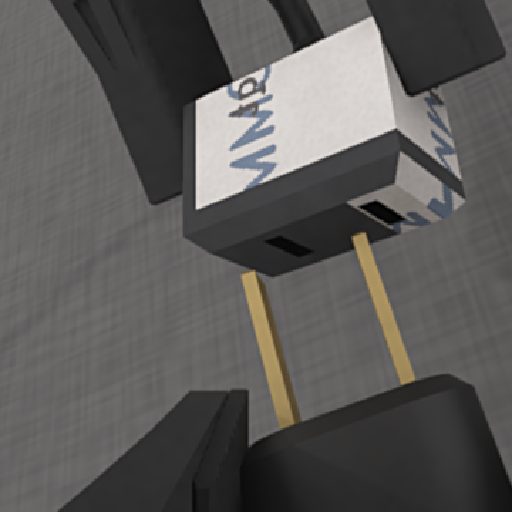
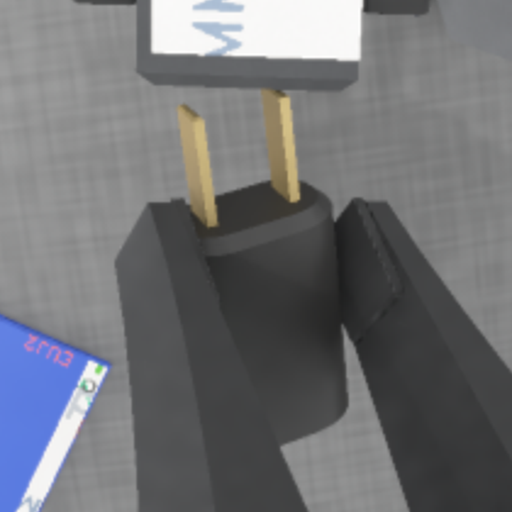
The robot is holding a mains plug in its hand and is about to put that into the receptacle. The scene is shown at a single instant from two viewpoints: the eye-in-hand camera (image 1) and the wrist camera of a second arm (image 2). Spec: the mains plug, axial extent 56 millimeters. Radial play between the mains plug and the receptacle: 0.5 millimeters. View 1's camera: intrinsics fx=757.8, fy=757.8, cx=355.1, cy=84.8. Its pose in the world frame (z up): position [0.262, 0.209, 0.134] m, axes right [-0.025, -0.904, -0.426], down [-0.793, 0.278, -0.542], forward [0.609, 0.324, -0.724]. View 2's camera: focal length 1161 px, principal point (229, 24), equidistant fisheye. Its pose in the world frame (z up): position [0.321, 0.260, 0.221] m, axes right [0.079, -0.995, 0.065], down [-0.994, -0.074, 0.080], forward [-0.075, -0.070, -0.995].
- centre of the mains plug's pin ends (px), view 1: (306, 258)
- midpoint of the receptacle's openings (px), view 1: (335, 230)
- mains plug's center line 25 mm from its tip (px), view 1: (378, 497)
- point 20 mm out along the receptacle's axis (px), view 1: (356, 416)
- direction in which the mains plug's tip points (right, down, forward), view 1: [-0.31, -0.82, 0.47]
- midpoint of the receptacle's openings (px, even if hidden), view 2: (258, 79)
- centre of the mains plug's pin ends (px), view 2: (232, 99)
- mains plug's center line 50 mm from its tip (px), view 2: (268, 392)
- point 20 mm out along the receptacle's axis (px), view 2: (254, 217)
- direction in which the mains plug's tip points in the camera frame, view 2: [-0.11, -0.94, -0.32]
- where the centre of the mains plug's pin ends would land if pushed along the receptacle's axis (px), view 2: (233, 80)
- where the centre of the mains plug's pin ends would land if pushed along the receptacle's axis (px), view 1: (304, 237)
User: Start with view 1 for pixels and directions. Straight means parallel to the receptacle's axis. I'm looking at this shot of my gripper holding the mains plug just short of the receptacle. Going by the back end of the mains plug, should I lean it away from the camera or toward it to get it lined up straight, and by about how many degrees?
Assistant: Toward the camera, 4°
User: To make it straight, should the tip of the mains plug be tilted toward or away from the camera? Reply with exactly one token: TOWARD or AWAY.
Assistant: AWAY
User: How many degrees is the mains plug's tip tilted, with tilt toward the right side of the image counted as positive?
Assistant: -11°
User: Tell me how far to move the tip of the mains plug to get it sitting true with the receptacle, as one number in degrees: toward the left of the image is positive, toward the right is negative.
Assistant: -11°
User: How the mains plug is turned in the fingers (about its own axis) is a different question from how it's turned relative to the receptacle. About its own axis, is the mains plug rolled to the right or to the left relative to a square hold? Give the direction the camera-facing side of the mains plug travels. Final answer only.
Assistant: left
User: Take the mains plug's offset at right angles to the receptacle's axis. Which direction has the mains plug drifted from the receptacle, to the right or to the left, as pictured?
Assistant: It has drifted to the left.
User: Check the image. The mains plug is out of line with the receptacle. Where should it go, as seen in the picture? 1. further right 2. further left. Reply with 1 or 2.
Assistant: 1
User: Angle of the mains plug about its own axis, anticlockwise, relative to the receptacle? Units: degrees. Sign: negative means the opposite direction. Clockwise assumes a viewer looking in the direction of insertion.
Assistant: -26
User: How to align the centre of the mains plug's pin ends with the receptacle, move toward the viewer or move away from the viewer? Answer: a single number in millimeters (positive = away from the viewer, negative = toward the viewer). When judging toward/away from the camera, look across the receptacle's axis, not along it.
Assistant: -1
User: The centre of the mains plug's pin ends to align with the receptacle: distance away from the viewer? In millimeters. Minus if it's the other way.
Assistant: -1
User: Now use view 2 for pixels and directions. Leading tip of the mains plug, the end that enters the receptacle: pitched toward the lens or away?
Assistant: Toward the lens
